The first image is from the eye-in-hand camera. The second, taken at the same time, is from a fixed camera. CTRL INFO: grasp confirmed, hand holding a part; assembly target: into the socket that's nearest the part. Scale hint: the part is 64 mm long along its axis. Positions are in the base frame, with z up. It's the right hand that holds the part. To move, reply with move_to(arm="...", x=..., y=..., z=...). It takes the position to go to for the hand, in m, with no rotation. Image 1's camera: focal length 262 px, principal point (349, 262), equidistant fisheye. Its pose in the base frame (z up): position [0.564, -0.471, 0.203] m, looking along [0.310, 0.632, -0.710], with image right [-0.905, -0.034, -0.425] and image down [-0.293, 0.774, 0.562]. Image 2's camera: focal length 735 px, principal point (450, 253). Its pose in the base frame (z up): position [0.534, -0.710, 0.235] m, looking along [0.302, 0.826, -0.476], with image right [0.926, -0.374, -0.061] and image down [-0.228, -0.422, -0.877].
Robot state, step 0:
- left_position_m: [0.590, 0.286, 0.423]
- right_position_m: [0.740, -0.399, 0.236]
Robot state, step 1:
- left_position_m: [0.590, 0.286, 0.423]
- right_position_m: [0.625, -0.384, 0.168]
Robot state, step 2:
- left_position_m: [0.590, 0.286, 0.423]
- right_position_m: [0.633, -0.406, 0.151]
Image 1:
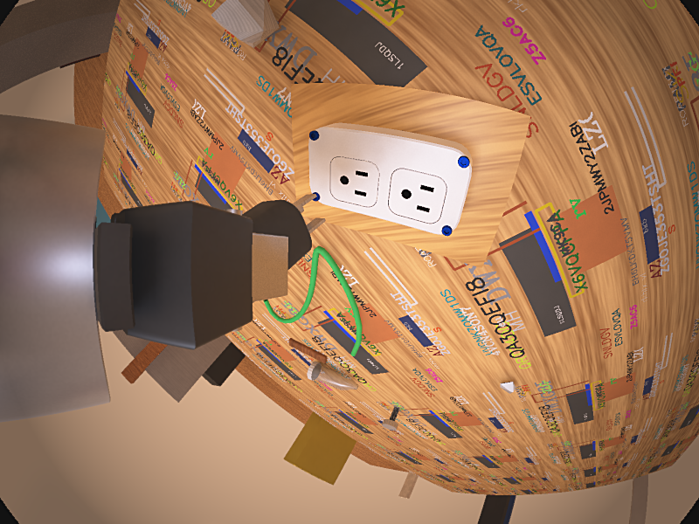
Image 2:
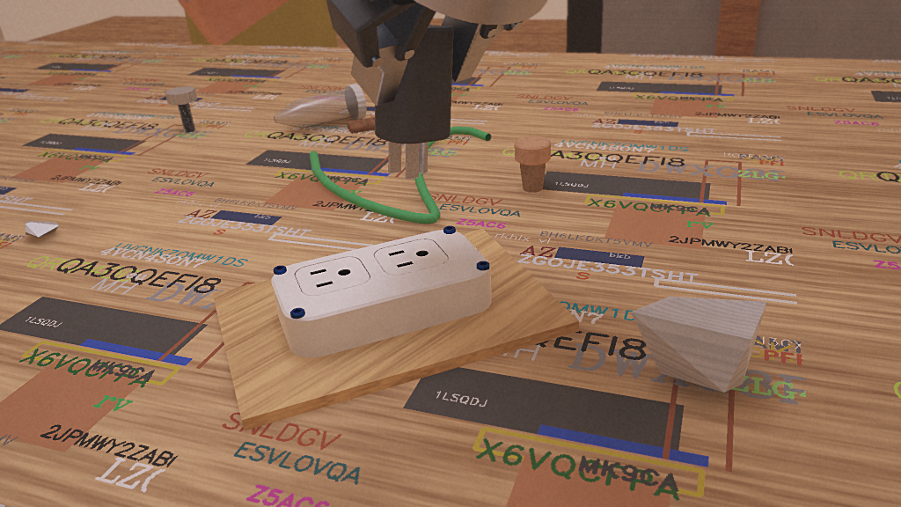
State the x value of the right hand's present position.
0.633 m
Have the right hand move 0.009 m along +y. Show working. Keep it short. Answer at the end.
Now at [0.633, -0.406, 0.151]
Move by [0.000, 0.009, 0.000]
x: 0.633 + 0.000 = 0.633
y: -0.406 + 0.009 = -0.397
z: 0.151 + 0.000 = 0.151
Answer: move_to(arm="right", x=0.633, y=-0.397, z=0.151)
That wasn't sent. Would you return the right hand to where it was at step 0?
move_to(arm="right", x=0.740, y=-0.399, z=0.236)
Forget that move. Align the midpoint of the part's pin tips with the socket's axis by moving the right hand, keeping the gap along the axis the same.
move_to(arm="right", x=0.629, y=-0.405, z=0.151)
